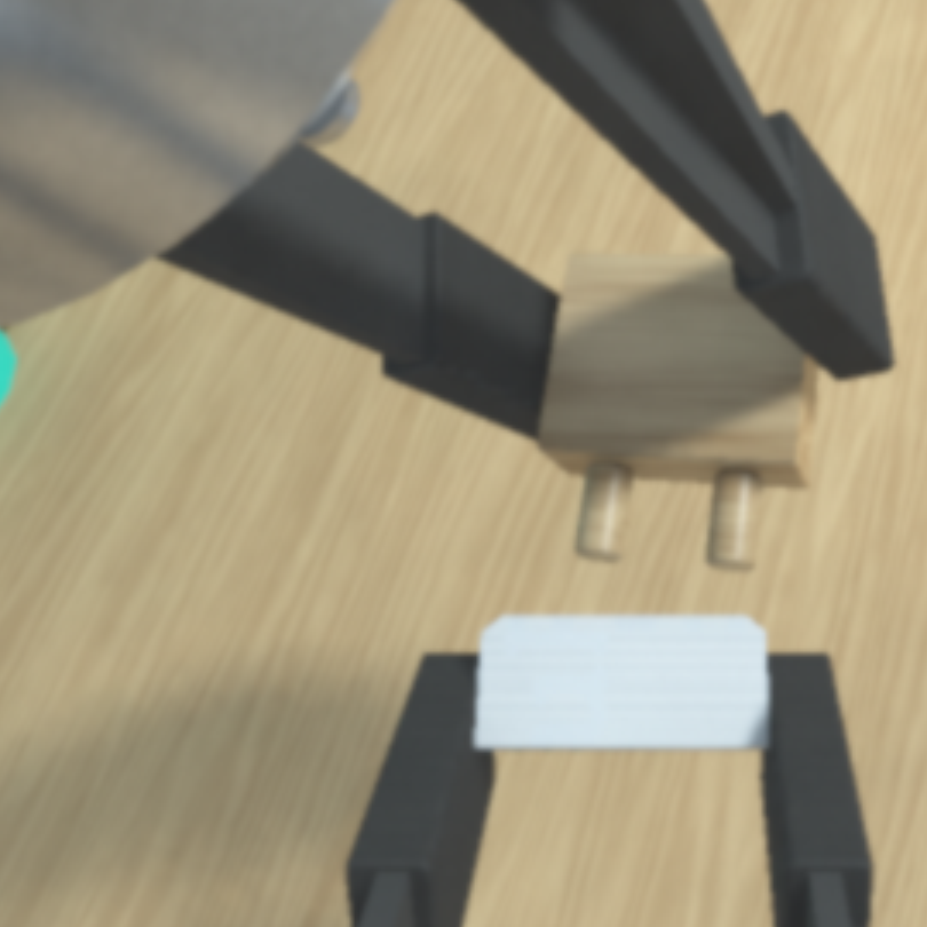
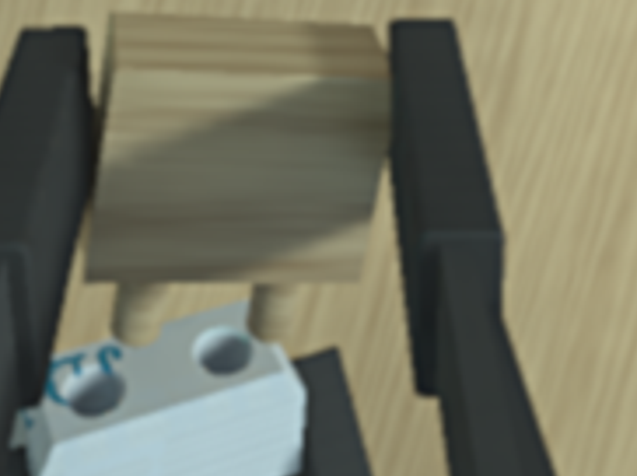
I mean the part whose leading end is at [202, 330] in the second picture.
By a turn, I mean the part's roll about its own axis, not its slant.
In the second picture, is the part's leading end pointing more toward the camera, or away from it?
Away
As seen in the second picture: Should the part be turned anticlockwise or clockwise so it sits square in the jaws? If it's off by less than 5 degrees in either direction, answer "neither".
Clockwise
